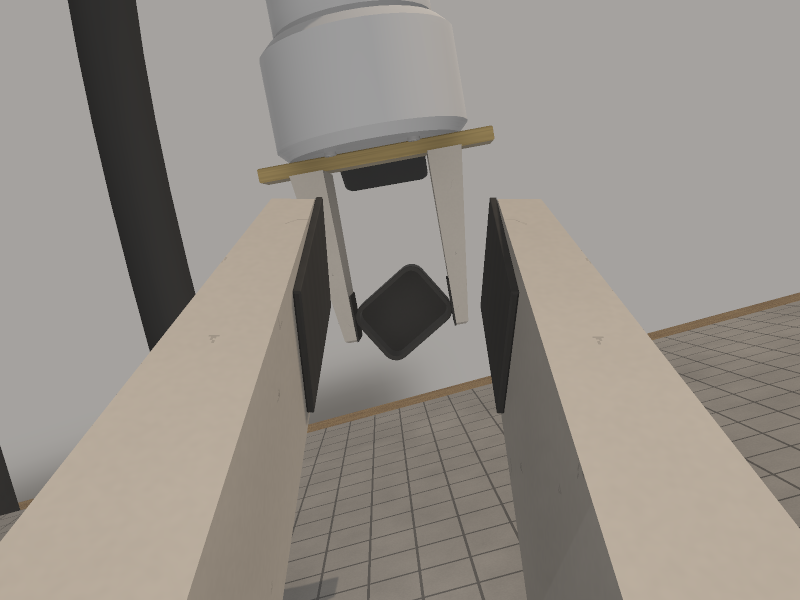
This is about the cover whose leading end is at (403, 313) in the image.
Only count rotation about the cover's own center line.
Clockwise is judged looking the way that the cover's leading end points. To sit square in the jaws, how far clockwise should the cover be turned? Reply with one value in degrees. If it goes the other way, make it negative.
-32
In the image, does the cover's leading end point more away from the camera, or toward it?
Toward
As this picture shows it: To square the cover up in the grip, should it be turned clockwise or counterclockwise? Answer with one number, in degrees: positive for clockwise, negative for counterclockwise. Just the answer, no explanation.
+32
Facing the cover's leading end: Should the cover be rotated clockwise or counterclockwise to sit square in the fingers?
Clockwise
